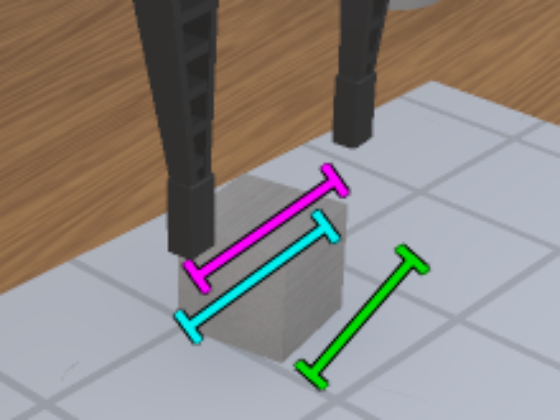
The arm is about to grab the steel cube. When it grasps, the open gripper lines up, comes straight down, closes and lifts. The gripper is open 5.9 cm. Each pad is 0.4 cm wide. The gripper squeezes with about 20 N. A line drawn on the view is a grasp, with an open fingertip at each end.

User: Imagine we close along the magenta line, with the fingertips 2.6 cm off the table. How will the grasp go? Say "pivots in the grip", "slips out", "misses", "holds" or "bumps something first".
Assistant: holds
